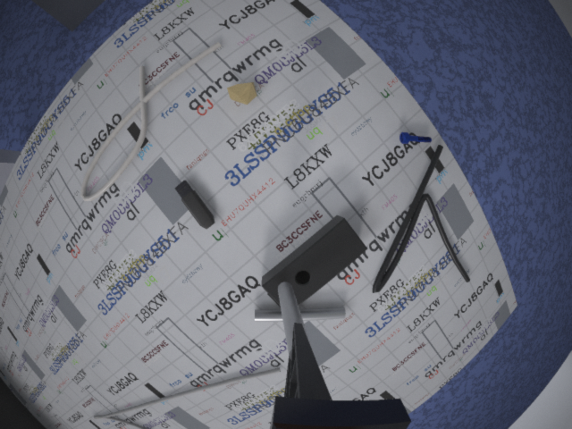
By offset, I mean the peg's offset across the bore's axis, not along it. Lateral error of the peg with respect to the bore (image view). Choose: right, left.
Left
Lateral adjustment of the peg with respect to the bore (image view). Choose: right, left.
Right
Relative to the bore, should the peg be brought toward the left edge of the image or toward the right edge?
It should be brought toward the right edge.
